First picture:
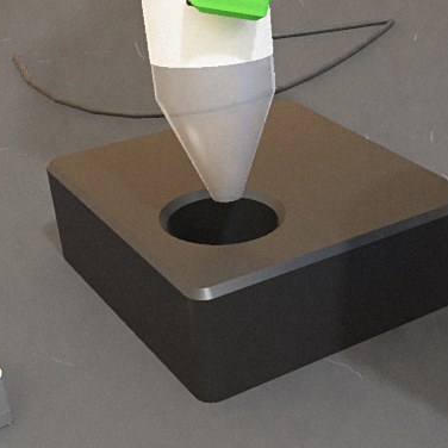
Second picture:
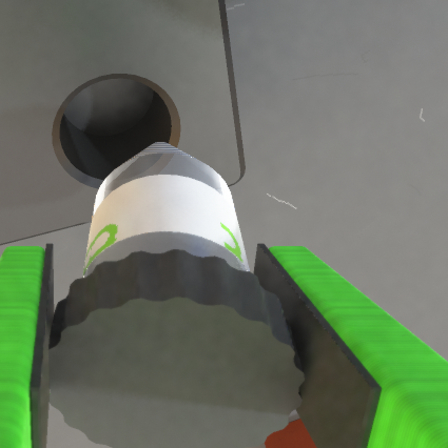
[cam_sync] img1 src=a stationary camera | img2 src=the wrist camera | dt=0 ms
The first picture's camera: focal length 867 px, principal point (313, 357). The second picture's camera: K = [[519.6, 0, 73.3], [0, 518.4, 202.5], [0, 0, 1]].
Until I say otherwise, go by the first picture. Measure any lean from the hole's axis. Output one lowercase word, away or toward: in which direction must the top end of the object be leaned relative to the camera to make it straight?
toward
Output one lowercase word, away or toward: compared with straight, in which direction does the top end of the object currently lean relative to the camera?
away
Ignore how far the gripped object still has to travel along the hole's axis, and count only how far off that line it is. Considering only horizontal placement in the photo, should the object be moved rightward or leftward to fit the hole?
It should be moved leftward.
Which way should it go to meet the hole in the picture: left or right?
Left
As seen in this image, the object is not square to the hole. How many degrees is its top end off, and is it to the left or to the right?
2.3 degrees, to the left
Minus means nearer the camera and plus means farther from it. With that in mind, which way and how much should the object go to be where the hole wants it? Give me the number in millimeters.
+10 mm
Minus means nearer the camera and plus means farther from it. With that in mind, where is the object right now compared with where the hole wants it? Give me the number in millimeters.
-10 mm
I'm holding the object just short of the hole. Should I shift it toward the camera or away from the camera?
I should shift it away from the camera.
